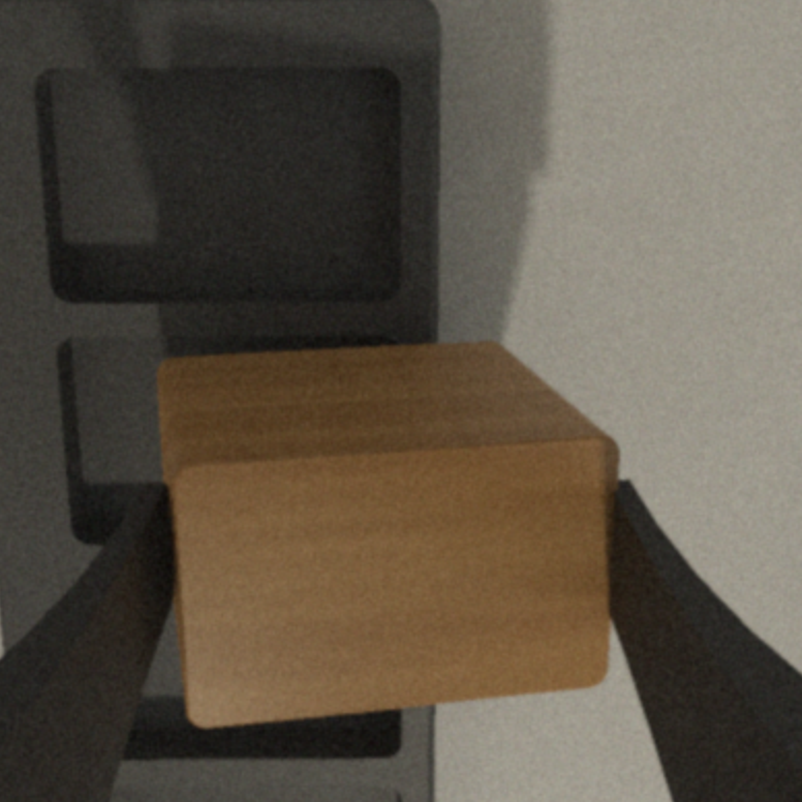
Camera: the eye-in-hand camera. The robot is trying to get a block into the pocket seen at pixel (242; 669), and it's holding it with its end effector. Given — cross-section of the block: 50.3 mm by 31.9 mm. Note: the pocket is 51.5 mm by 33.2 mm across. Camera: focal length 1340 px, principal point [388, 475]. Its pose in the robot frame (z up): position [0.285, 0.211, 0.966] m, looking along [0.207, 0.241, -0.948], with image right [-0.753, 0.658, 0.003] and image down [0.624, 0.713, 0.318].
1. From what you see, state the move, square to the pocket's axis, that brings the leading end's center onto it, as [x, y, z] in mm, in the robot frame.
[37.9, 18.9, 0.0]
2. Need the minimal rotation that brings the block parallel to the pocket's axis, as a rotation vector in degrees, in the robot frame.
[8, 8, 0]
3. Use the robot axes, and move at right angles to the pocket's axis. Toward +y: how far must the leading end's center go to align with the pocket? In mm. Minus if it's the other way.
19
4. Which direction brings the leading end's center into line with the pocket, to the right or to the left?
left
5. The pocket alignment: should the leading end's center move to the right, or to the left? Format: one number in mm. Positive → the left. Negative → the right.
9
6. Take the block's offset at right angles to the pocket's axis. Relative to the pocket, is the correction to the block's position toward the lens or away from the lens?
Away from the lens
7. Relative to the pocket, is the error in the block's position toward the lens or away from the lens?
Toward the lens
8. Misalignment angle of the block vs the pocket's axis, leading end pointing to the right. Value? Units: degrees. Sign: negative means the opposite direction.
-11
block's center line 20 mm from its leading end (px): [361, 502]
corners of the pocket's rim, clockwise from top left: [74, 574], [401, 573], [402, 758], [90, 760]
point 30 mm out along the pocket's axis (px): [220, 766]
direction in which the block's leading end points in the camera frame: [-0.20, -0.32, 0.93]
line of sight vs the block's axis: 20°
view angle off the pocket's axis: 27°
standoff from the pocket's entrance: 9 mm
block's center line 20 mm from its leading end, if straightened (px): [332, 501]
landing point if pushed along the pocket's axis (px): [339, 436]
